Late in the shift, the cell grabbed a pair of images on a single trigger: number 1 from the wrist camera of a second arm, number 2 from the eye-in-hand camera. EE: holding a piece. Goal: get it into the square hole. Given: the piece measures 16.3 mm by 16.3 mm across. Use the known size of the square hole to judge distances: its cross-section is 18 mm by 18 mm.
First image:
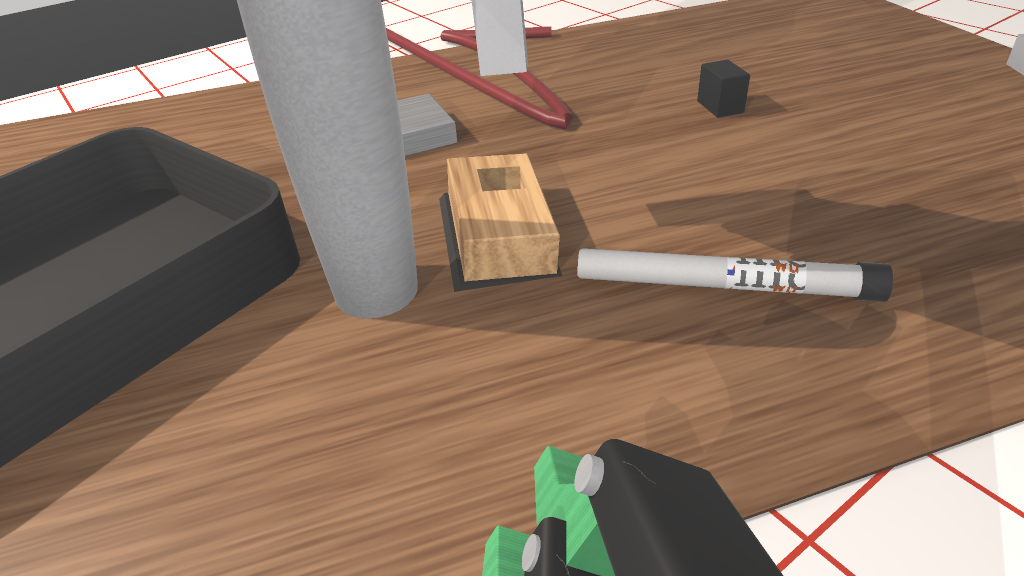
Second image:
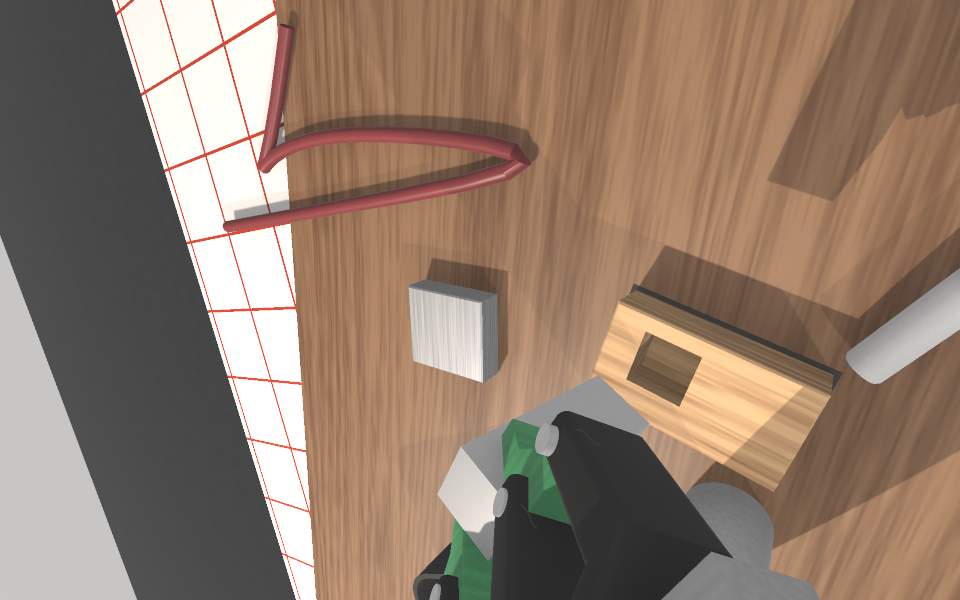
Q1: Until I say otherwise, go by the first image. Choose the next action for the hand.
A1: Tilt the piece's rear end 7° to the right and 10° nearer to the camera, pivoting on its leading end. Twist it 12° anticlockwise, as seen from its rear end. Move the piece 1 mm to the left and 1 mm nearer to the camera. Then slide it straight in.
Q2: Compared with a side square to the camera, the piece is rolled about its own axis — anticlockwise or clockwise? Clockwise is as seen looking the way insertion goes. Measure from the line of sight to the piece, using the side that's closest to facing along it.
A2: clockwise
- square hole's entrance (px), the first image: [501, 178]
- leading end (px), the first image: [504, 69]
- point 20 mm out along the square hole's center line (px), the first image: [502, 132]
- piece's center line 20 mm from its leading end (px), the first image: [498, 10]
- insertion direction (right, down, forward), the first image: [-0.02, 0.79, 0.62]
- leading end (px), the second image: [607, 420]
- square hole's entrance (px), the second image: [662, 368]
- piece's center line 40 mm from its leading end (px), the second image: [494, 491]
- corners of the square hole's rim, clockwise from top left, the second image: [645, 331], [702, 357], [679, 406], [626, 379]
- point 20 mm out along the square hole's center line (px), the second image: [641, 391]
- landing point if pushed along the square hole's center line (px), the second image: [660, 365]
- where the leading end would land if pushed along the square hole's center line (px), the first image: [503, 177]
